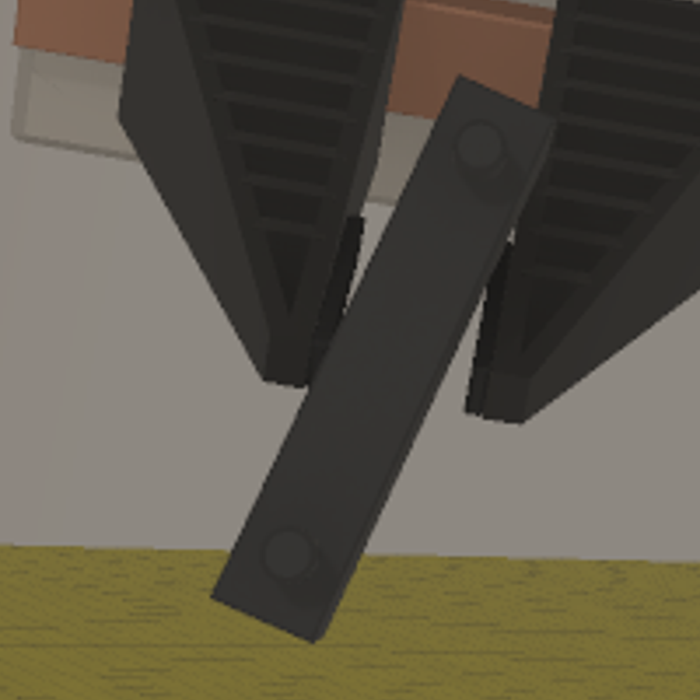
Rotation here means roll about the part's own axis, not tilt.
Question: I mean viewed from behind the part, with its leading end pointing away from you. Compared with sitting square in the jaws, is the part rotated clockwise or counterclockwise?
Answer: Counterclockwise
